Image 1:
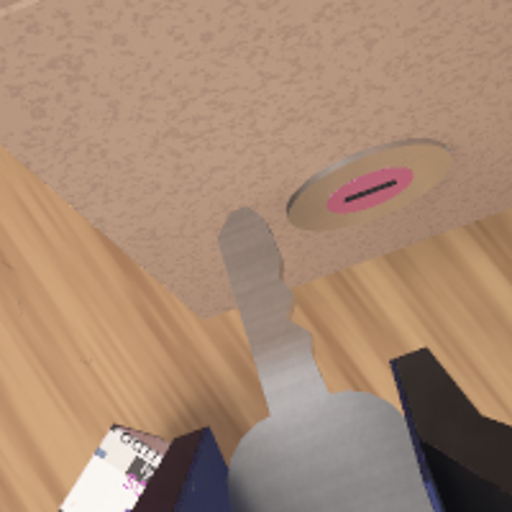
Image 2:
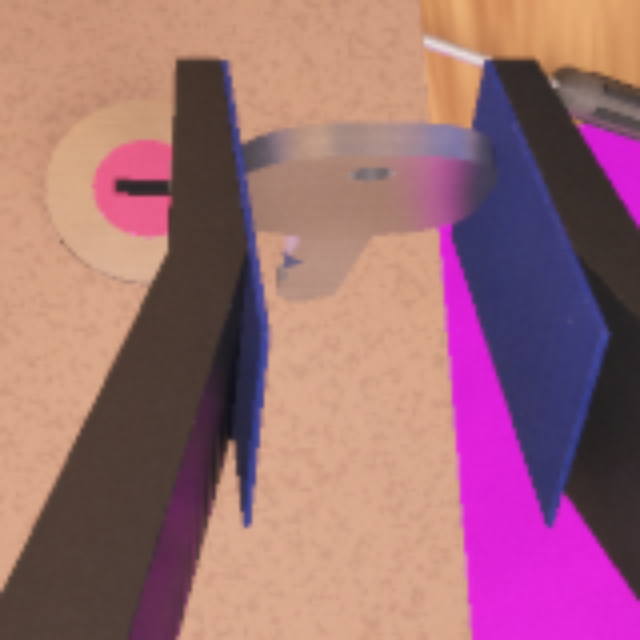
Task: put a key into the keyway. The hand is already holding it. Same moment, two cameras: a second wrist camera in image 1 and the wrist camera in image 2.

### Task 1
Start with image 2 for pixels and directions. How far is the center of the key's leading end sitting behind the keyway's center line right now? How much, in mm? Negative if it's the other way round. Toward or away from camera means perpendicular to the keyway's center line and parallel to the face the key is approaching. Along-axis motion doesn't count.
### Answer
-11.4
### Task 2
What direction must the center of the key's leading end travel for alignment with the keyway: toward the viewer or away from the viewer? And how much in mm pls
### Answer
11.4 mm away
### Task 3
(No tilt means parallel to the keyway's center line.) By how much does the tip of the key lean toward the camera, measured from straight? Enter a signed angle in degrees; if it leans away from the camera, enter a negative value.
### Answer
-8°
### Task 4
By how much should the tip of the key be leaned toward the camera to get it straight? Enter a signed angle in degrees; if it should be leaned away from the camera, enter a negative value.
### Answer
8°
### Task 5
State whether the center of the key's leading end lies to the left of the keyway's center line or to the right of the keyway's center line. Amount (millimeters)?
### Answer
21.4 mm right
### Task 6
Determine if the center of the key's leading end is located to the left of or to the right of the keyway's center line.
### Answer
Right
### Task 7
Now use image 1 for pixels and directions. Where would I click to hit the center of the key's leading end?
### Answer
(241, 212)
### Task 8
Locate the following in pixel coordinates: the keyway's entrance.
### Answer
(370, 191)
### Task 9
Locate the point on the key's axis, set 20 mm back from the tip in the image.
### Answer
(280, 336)
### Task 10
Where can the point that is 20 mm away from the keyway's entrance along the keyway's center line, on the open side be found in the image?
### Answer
(413, 307)
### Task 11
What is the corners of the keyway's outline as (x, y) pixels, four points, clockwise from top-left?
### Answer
(343, 198), (395, 178), (396, 184), (344, 203)
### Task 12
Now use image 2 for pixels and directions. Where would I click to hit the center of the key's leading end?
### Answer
(296, 292)
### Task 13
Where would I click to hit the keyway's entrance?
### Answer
(147, 187)
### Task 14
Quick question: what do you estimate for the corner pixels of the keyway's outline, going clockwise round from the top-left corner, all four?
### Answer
(115, 178), (180, 181), (180, 197), (114, 194)
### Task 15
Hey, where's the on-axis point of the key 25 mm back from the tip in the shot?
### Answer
(327, 235)
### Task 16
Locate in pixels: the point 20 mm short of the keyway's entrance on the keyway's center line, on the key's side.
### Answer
(153, 111)
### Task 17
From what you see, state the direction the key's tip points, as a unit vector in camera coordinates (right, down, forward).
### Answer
[0.00, 0.33, 0.94]
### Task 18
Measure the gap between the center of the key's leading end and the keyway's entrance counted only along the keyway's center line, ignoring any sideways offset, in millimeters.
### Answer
1.9
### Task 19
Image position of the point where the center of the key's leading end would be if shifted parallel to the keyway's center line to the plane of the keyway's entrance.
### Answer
(294, 298)
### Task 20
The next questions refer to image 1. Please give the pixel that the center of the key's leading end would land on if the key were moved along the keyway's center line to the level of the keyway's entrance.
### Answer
(237, 200)
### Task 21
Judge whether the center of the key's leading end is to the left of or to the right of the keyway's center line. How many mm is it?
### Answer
19.1 mm left
